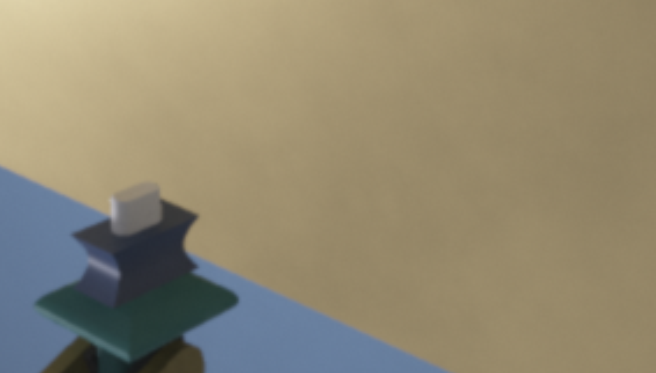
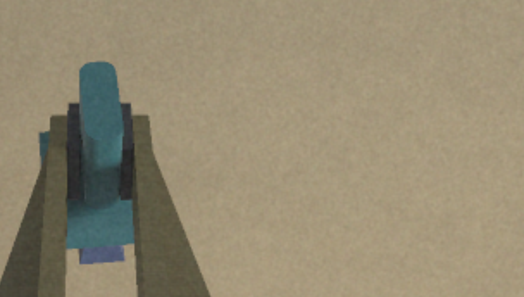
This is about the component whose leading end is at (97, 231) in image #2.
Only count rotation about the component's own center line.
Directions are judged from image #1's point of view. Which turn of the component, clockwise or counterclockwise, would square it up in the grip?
Counterclockwise
